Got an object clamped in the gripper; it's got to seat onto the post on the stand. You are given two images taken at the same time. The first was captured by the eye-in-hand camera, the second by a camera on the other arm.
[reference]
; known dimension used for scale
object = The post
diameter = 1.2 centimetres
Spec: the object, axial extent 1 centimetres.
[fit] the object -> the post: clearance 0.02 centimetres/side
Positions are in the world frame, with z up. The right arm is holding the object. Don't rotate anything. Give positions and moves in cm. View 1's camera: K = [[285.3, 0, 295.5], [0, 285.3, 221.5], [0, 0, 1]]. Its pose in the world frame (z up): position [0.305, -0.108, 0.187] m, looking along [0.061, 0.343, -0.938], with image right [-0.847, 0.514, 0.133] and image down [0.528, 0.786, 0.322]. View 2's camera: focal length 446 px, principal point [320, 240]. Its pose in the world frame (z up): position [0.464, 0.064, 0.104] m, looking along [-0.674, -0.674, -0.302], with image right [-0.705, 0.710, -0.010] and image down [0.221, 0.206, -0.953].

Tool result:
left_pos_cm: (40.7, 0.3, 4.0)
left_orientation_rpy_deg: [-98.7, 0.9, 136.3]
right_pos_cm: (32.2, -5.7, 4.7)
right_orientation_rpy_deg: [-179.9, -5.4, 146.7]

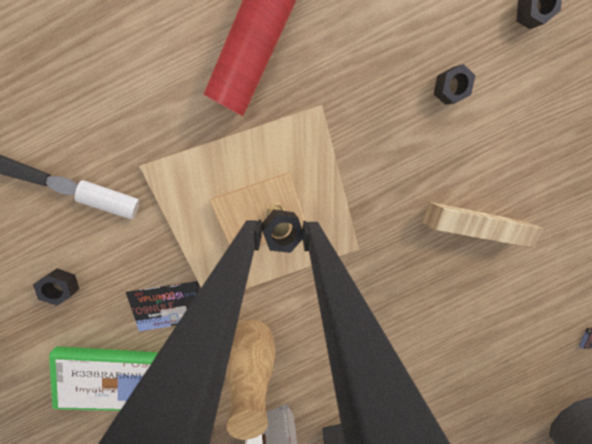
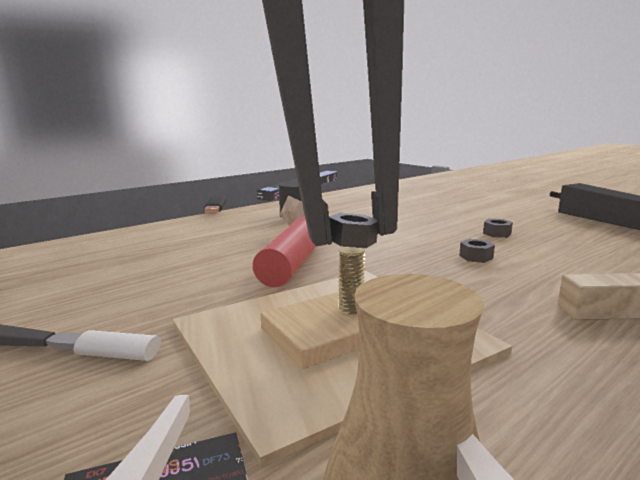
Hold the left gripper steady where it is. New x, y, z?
(40.7, 0.3, 4.0)

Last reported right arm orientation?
[-179.9, -5.4, 146.7]
